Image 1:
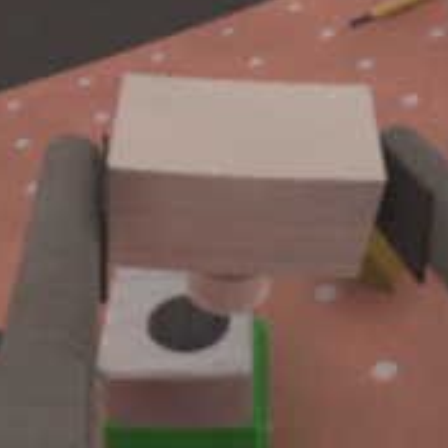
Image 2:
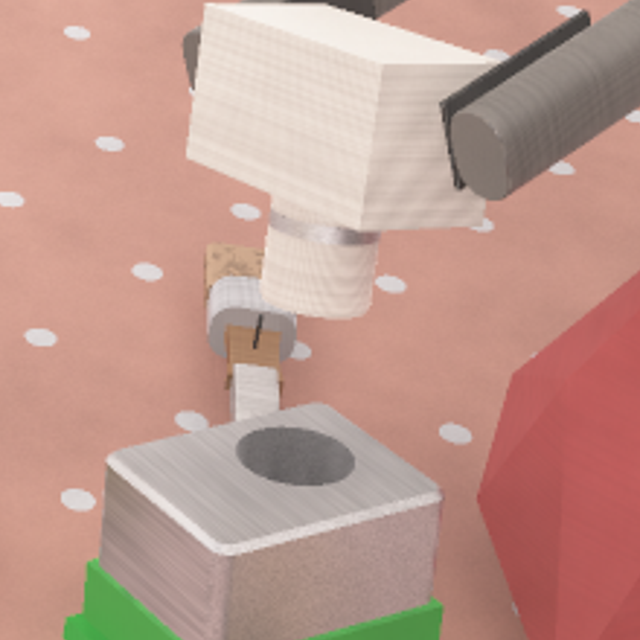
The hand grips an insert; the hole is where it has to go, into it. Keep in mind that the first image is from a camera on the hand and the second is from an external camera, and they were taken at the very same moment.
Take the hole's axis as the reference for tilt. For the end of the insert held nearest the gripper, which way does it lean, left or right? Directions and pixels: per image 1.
right
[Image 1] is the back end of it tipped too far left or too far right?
right
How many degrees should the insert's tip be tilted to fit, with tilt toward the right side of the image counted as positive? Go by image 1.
6°
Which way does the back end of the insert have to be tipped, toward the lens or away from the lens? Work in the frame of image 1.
Away from the lens
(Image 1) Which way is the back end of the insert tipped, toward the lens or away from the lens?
Toward the lens
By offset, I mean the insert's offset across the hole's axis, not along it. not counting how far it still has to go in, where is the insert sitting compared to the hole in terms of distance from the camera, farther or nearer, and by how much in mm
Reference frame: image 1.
nearer, 10.9 mm
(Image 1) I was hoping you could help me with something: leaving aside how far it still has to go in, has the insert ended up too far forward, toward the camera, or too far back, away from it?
forward
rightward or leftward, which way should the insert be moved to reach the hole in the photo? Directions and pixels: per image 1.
leftward
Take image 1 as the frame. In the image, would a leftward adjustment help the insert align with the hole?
Yes
